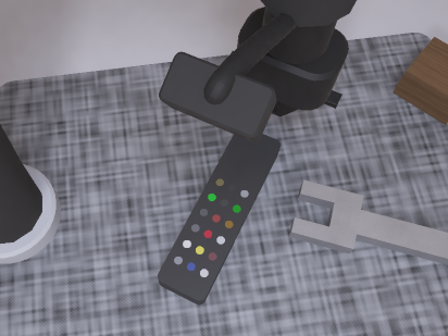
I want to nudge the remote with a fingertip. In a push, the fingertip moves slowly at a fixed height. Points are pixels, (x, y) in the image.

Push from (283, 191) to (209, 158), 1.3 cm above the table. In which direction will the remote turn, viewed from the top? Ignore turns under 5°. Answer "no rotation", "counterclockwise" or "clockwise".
counterclockwise
